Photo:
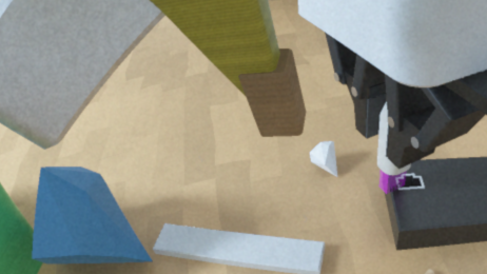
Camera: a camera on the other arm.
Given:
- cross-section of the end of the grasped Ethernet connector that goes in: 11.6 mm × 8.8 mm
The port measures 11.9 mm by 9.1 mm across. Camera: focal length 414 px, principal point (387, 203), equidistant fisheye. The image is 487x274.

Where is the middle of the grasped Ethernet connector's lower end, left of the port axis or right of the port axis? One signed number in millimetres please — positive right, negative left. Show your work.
Tip at (391, 185), port at (409, 182)
Gap along the axis ≈ 2.4 mm
Pushed straight in, it lands at (391, 189)
Its miss has a component of 17.5 px left
Scale that way ≈ 1.89 px/mm
Offset = 17.5 / 1.89 = 9.3 mm
Answer: -9.3

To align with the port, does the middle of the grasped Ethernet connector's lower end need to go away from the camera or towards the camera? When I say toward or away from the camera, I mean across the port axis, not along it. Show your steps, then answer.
Tip at (391, 185), port at (409, 182)
Gap along the axis ≈ 2.4 mm
Pushed straight in, it lands at (391, 189)
Its miss has a component of 8.7 px towards the camera
Scale that way ≈ 1.33 px/mm
Offset = 8.7 / 1.33 = 6.5 mm
Answer: away

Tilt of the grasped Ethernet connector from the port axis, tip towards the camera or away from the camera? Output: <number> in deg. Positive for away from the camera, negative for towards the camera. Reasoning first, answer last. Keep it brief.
If it were straight, the grasped Ethernet connector would be seen about 45° from end-on
It's seen about 45° from end-on
Its upper end leans 45 - 45 = 0°
Answer: 0

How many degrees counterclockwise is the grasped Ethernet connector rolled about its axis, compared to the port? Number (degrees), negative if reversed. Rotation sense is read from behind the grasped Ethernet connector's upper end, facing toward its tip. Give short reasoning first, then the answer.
Across its tip, its midline runs from (382, 190) to (400, 181)
Matched to the port, that would run from (380, 186) to (402, 185)
So it's rolled about 28° counterclockwise
Answer: 28
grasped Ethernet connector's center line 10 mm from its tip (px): (393, 172)
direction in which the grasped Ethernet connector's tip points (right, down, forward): [-0.06, 0.67, 0.74]
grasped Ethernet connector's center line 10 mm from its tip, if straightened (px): (393, 172)
